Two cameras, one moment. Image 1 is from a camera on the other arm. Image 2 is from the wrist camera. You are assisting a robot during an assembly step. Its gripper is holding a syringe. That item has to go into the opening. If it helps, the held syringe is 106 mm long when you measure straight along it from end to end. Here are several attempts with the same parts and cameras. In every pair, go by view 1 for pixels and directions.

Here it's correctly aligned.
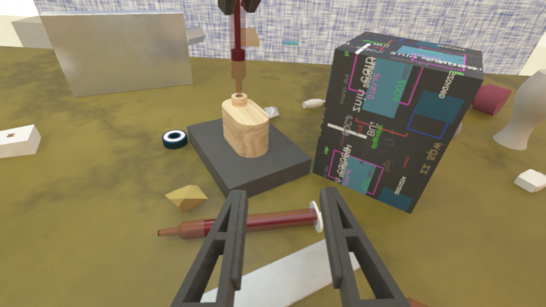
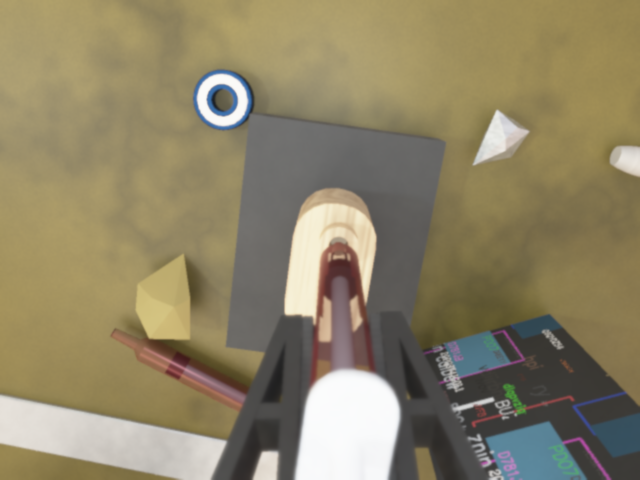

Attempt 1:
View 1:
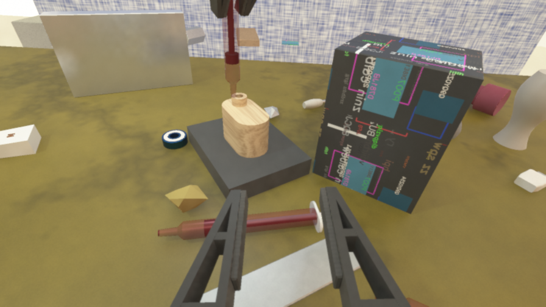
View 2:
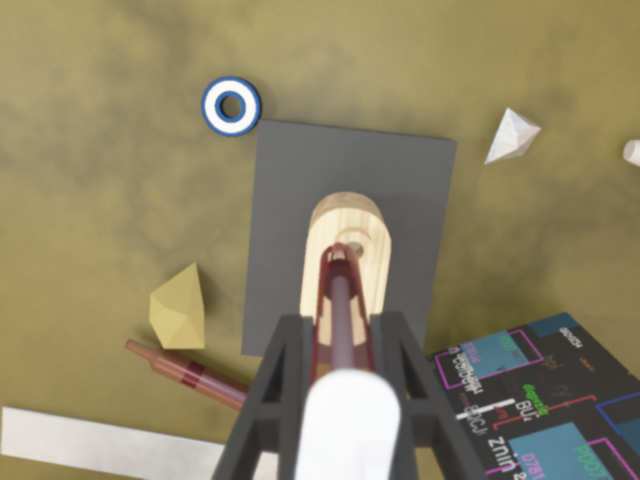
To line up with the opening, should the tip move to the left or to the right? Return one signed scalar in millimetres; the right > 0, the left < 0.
4.0
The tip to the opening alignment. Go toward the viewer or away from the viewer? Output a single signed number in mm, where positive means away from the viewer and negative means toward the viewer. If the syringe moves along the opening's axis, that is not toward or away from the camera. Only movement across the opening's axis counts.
1.3
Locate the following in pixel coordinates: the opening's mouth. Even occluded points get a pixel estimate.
(239, 95)
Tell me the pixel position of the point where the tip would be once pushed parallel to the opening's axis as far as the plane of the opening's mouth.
(233, 96)
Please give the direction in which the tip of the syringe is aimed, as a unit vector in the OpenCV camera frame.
[-0.05, 0.80, 0.60]
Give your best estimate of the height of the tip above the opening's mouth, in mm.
0.1 mm
